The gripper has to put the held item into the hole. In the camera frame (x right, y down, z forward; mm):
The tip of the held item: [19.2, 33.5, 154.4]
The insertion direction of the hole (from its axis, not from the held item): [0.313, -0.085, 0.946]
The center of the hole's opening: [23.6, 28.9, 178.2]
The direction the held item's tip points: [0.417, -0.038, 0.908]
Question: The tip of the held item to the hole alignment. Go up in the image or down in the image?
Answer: up
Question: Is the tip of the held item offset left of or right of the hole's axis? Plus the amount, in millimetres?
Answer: 3 mm right
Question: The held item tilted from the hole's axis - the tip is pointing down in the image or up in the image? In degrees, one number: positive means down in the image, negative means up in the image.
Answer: 3
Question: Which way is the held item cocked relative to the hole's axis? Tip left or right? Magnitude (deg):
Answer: 6° right
